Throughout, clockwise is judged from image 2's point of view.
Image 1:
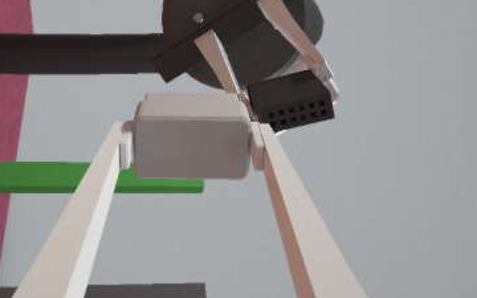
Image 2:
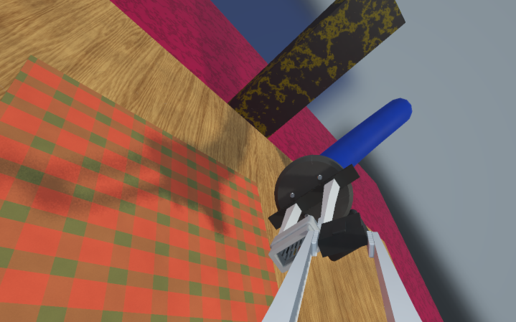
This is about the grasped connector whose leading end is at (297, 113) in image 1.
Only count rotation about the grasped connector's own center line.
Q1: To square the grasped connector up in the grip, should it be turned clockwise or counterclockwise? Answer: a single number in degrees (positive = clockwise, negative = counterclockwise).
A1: 19
